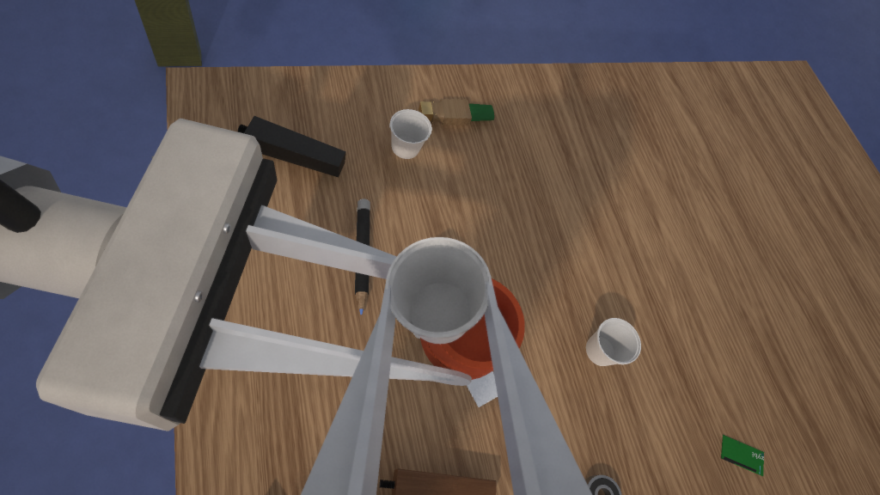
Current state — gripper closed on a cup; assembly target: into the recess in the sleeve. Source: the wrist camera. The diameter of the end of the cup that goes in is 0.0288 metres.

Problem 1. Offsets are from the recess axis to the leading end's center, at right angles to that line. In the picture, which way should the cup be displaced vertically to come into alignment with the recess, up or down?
Down

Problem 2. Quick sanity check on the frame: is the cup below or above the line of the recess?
Above

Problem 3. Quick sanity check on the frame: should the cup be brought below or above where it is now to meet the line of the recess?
Below

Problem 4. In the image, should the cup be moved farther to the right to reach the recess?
Yes

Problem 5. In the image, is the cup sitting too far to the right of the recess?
No

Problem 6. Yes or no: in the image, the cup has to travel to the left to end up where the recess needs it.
No

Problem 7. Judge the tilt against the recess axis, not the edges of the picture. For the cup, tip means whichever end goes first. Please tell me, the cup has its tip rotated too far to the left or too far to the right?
Too far to the right.
